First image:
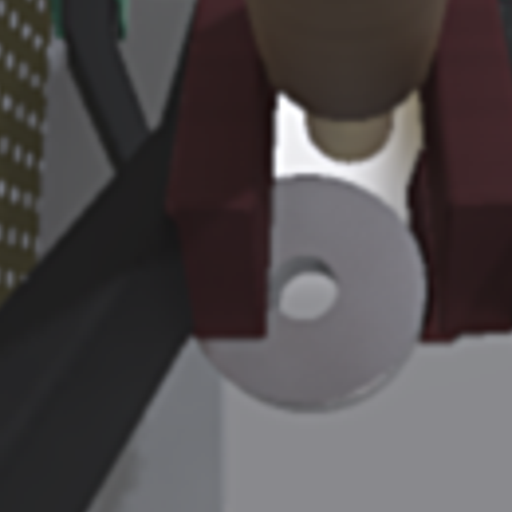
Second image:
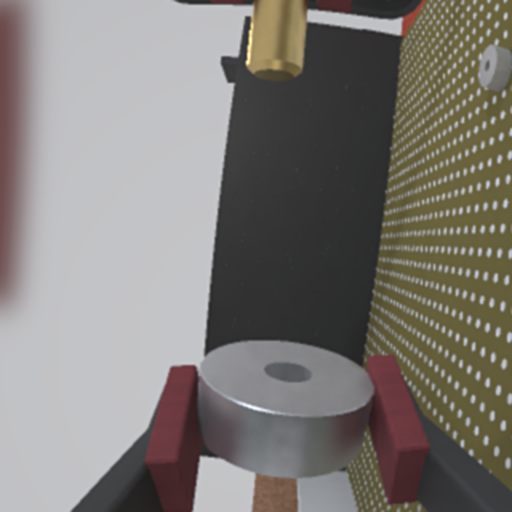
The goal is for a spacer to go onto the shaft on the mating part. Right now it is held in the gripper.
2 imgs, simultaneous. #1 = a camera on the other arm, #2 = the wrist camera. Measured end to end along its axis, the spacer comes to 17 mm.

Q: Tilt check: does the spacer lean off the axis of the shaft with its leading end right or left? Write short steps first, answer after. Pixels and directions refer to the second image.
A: Leading end at (288, 371)
10 mm back along its center line: (283, 405)
If it were straight, that would be at (285, 407)
The difference has a component of 1.8 px left
At about 3.77 px/mm, that's 1.8 / 3.77 = 0.5 mm
Its back end leans asin(0.5 / 10) = 3° that way, so its leading end points right
Answer: right
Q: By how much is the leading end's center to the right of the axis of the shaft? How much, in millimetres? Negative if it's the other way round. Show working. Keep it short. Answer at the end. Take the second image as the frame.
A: Leading end at (288, 371), shaft at (274, 75)
Gap along the axis ≈ 69.8 mm
Pushed straight on, it lands at (311, 95)
Its miss has a component of 39.2 px right
Scale that way ≈ 4.43 px/mm
Offset = 39.2 / 4.43 = 8.8 mm
Answer: 8.8
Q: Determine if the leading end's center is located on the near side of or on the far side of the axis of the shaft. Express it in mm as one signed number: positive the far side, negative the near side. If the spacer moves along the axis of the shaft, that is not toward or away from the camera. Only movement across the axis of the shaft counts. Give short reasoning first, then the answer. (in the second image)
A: The second image: leading end at (288, 371), shaft at (274, 75)
The first image: leading end at (303, 287), shaft at (349, 123)
Let g be the gap along the axis, d the offset away from the second image's camera, and s the offset to the right in the second image
s ≈ 8.9 mm
In the second image it looks 70.8 mm out along the axis: 0.95 g + 0.3 d - 0.01 s = 70.8
In the first image it looks 30.9 mm out along the axis: 0.24 g + 0.97 d - 0.02 s = 30.9
Solving: g = 70.0 mm, d = 14.7 mm
Answer: 14.7
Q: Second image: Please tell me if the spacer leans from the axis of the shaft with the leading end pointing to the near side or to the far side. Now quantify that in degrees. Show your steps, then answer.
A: If it were straight, the spacer would be seen about 108° from end-on
It's seen about 113° from end-on
Its back end leans 113 - 108 = 5° to the far side, so its leading end points to the near side
Answer: 5° to the near side
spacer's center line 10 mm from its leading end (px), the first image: (308, 297)
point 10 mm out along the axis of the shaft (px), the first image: (349, 140)
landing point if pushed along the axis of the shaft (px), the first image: (280, 232)
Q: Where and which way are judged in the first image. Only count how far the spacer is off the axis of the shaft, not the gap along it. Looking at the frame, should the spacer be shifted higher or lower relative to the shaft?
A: Higher
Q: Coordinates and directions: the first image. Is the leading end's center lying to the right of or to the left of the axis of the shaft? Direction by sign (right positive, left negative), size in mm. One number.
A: -8.8
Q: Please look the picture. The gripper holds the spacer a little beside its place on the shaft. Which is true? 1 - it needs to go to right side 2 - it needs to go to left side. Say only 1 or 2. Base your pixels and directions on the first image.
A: 1
